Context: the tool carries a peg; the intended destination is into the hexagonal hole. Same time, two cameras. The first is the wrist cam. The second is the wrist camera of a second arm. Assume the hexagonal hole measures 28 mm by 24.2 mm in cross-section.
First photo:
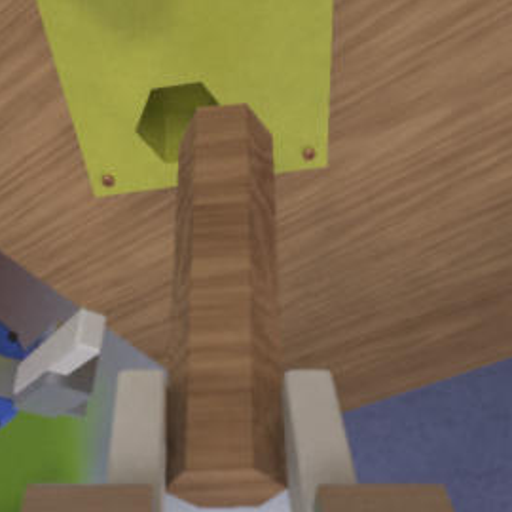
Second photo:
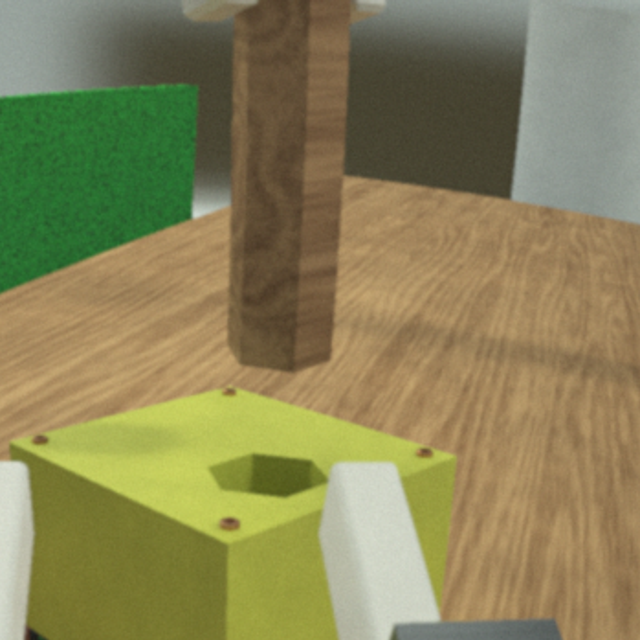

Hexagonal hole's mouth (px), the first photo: (182, 124)
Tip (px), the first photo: (225, 139)
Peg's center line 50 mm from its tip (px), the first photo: (224, 298)
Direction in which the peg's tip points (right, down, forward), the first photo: [0.03, -0.88, 0.47]
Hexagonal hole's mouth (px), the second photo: (267, 474)
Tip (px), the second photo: (278, 352)
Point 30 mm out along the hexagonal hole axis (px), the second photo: (270, 338)
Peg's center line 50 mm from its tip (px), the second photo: (288, 130)
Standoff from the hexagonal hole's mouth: 23.5 mm
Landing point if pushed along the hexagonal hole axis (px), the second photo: (276, 451)
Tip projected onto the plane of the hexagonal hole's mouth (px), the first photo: (220, 89)

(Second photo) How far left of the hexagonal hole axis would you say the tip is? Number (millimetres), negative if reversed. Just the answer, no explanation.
-1.7

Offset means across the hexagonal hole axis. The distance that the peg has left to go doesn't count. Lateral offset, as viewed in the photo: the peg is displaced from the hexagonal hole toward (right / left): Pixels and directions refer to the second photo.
Right

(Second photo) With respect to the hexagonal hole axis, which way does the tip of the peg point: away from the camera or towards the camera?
Away

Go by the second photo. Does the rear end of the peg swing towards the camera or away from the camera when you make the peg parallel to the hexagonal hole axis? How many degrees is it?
Away, 8°

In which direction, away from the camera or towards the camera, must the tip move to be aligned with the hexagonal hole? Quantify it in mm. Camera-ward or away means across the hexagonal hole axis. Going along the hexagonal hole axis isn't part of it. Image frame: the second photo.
Towards, 14.9 mm

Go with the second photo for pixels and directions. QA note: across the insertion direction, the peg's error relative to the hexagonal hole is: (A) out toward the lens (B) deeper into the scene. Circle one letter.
B
